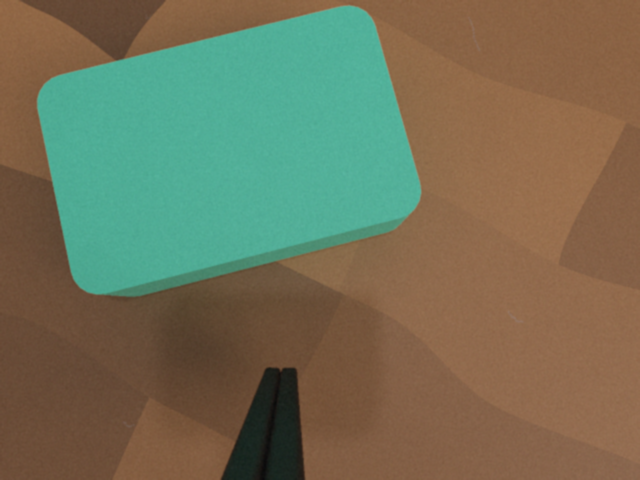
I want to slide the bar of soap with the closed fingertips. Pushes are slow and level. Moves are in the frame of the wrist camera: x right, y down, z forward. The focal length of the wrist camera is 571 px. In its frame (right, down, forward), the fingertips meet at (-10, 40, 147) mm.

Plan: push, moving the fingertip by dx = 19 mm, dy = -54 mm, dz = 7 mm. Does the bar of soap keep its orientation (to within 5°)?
No.

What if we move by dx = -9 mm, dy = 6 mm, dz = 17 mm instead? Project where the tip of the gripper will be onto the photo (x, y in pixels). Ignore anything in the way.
(253, 397)

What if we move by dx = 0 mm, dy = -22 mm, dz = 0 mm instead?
(281, 309)
